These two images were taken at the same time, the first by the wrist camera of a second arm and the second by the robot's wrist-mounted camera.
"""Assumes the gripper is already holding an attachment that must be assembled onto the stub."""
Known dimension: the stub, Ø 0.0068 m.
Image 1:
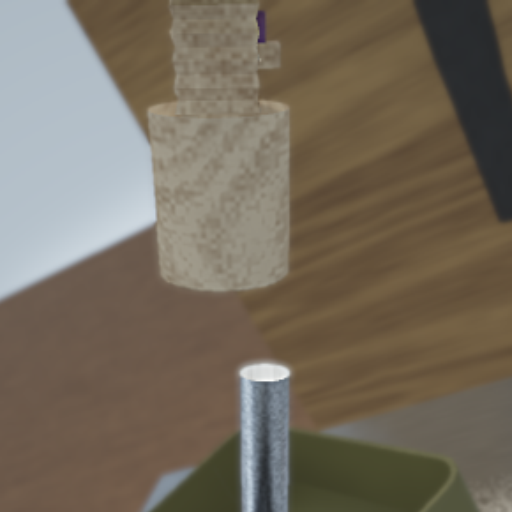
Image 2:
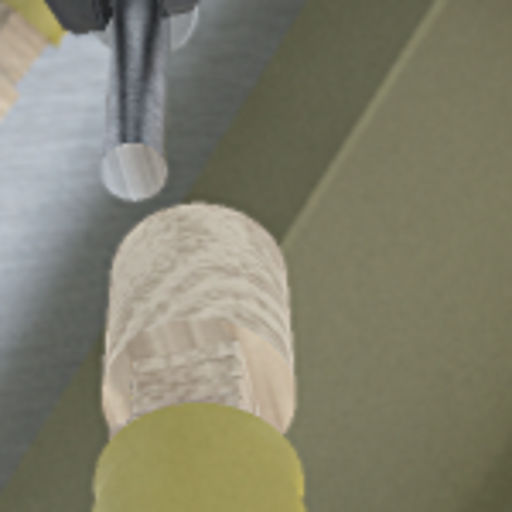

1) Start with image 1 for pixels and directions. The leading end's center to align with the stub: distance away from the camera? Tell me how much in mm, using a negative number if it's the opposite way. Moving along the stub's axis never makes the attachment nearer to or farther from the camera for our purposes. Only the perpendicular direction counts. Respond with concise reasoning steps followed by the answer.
Image 1: leading end at (224, 272), stub at (264, 372)
Image 2: leading end at (198, 279), stub at (133, 172)
Let g be the gap along the axis, d the offset away from image 1's camera, and s the offset to the right in image 1
s ≈ -5.3 mm
In image 1 it looks 13.3 mm out along the axis: 0.94 g + 0.35 d + 0.01 s = 13.3
In image 2 it looks 10.0 mm out along the axis: 0.52 g + 0.81 d + 0.27 s = 10.0
Solving: g = 11.8 mm, d = 6.6 mm
Answer: -6.6
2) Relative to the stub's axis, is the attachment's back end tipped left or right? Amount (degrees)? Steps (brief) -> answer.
Leading end at (224, 272)
30 mm back along its center line: (215, 12)
If it were straight, that would be at (218, 12)
The difference has a component of 3.0 px left
At about 8.6 px/mm, that's 3.0 / 8.6 = 0.3 mm
Its back end leans asin(0.3 / 30) = 1° that way, so its leading end points right
Answer: Left, 1°
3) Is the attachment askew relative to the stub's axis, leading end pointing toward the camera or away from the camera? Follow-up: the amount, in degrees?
Away, 3°
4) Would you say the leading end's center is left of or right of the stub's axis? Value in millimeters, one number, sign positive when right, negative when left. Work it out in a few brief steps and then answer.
Leading end at (224, 272), stub at (264, 372)
Gap along the axis ≈ 11.9 mm
Pushed straight on, it lands at (226, 357)
Its miss has a component of 38.0 px left
Scale that way ≈ 7.21 px/mm
Offset = 38.0 / 7.21 = 5.3 mm
Answer: -5.3
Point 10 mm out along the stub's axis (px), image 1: (264, 299)
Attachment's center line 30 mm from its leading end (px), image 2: (199, 469)
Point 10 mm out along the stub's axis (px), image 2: (130, 226)
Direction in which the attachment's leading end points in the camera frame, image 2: [0.00, -0.63, 0.77]
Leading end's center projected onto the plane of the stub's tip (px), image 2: (198, 213)
